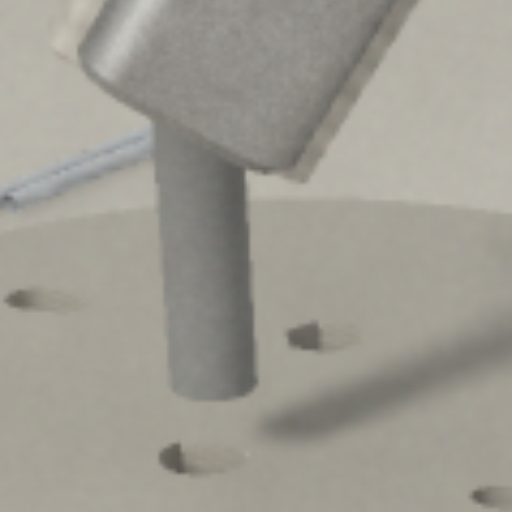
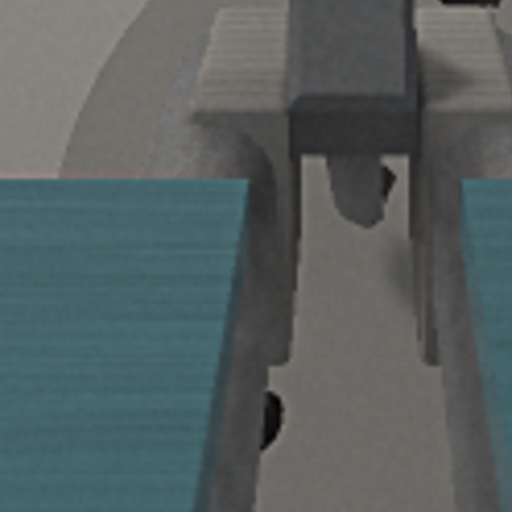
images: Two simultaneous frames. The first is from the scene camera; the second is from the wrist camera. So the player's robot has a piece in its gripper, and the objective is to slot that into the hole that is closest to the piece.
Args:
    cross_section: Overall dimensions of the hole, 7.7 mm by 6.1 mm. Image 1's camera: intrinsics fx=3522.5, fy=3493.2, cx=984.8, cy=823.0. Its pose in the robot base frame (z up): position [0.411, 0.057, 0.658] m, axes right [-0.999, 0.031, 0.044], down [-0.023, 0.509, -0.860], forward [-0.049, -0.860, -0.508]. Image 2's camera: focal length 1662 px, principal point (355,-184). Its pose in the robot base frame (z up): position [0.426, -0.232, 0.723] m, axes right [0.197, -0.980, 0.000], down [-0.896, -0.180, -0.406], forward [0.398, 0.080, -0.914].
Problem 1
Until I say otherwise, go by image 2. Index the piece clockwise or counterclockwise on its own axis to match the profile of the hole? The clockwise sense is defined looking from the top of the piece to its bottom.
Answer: Clockwise
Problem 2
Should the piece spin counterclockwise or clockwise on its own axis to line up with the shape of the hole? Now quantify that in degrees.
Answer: Clockwise, 25 degrees
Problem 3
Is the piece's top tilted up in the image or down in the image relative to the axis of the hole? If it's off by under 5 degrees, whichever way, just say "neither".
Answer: neither
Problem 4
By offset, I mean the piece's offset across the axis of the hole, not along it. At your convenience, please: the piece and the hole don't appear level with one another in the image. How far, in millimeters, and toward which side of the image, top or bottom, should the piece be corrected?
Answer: Toward the top, 1.3 mm
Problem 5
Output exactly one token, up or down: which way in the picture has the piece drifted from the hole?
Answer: down
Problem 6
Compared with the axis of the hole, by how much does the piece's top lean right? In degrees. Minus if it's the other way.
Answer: -1
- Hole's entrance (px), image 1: (203,456)
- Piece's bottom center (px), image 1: (213,383)
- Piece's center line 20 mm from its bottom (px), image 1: (200,165)
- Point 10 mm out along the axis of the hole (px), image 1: (195,350)
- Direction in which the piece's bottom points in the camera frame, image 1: [-0.06, 0.85, 0.52]
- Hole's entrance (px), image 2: (368,193)
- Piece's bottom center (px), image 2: (364,192)
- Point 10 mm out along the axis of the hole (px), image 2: (368,175)
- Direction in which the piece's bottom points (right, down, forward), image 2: [0.02, 0.40, 0.92]
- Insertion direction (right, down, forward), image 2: [0.00, 0.41, 0.91]
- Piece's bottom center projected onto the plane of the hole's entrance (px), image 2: (364,204)
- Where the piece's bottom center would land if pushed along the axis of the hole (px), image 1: (219,458)
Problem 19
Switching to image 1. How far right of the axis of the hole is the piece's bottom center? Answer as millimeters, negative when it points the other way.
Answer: 1.3
